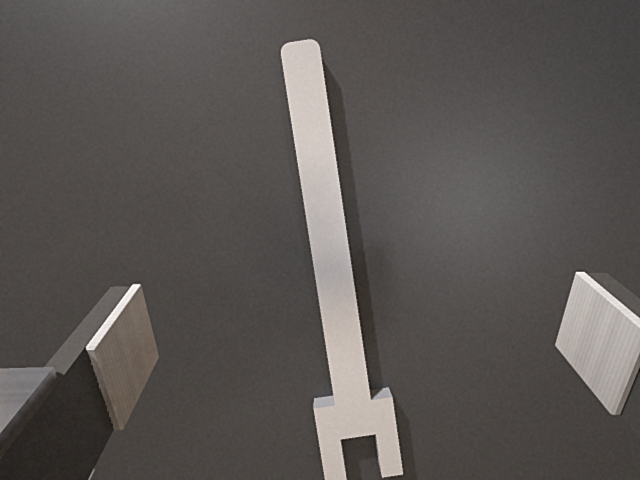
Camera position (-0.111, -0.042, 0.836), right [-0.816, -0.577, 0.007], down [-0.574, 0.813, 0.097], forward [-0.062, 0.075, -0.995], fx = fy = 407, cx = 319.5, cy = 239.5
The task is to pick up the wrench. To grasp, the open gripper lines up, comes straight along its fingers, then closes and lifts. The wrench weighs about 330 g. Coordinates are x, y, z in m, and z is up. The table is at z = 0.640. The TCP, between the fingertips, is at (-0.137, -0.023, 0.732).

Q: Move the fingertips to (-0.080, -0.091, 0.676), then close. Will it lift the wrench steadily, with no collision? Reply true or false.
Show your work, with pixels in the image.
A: Open fingertips: (182, 50) and (470, 43)
Their height above the table: 0.036 m
Way in: clear.
Between the pads: nothing. They close 0.024 m short of it.
Answer: false

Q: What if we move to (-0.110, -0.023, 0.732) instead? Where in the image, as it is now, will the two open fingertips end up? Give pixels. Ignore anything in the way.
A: (62, 262) and (482, 251)

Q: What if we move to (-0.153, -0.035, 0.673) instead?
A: (259, 277) and (526, 270)

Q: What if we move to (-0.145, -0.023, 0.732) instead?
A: (174, 339) and (585, 327)
